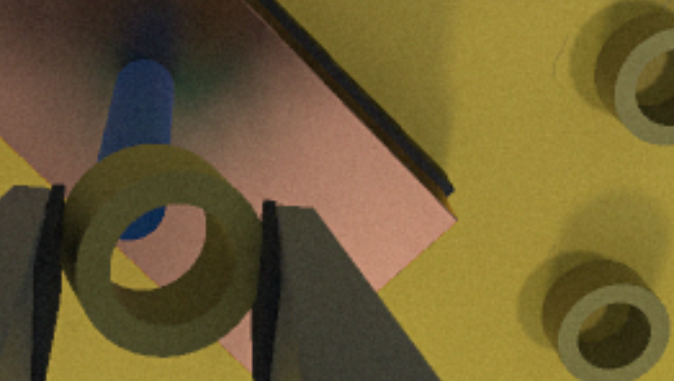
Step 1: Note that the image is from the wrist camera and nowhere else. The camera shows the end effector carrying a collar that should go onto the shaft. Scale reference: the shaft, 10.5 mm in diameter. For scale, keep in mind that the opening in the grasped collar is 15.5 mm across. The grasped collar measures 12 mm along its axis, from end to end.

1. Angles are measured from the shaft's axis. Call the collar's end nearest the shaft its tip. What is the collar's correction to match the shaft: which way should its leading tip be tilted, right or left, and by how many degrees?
Right, 16.0 degrees
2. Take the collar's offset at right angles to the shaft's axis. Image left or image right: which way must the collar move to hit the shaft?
Image left
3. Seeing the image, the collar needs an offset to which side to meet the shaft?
The left
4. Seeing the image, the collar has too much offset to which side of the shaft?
The right
